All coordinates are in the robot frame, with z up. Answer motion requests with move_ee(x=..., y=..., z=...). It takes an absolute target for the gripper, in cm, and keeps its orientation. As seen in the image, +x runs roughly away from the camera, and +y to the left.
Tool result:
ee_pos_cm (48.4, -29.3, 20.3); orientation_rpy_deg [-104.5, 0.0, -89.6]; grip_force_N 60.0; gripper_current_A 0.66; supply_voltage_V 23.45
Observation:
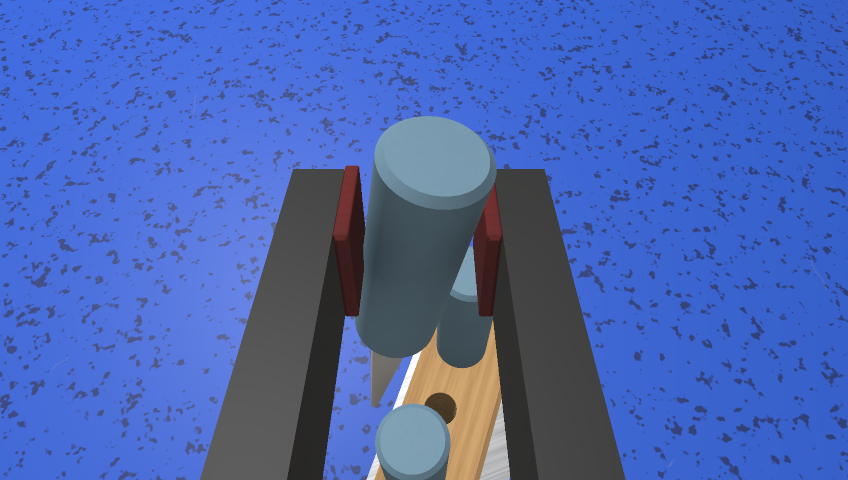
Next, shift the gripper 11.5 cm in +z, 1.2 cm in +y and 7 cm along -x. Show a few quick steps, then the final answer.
Now at (48.4, -29.3, 20.3)
Move by (-7.0, 1.2, 11.5)
x: 48.4 - 7.0 = 41.4
y: -29.3 + 1.2 = -28.1
z: 20.3 + 11.5 = 31.8
Answer: move_ee(x=41.4, y=-28.1, z=31.8)
